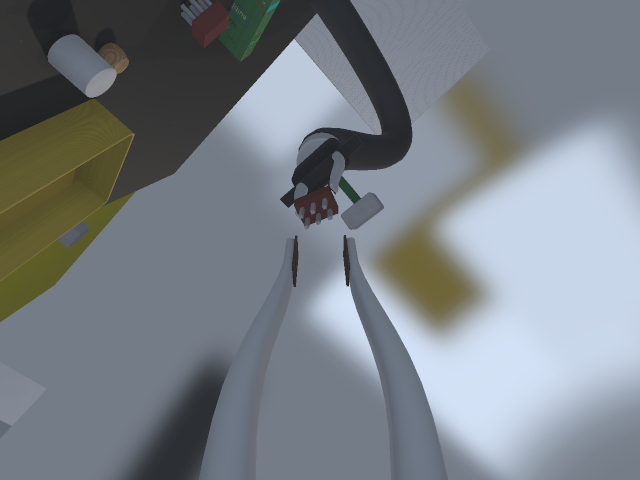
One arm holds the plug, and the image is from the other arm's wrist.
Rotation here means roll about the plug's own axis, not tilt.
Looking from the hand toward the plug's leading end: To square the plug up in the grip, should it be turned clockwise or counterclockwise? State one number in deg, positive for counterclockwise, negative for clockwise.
-17
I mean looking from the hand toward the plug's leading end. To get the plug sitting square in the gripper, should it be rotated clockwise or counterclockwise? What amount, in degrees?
Clockwise, 17°
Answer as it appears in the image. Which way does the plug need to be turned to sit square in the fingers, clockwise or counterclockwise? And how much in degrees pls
Counterclockwise, 17°
